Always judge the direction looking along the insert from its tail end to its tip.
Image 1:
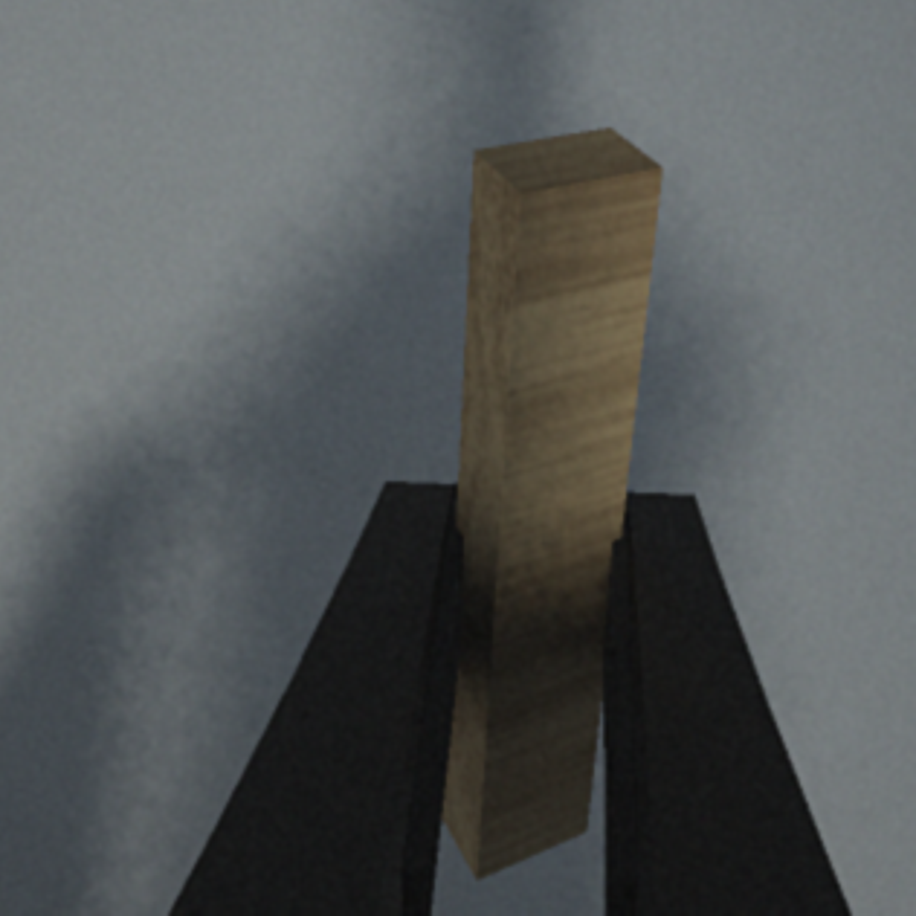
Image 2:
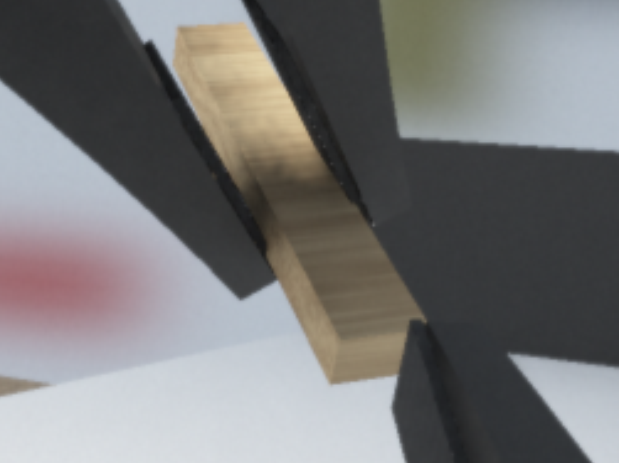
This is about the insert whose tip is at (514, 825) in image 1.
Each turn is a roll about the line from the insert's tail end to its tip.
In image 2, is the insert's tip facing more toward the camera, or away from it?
Toward
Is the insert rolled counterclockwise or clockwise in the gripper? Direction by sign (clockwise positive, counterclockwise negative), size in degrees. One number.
-30
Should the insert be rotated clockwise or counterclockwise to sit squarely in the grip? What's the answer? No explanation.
Clockwise
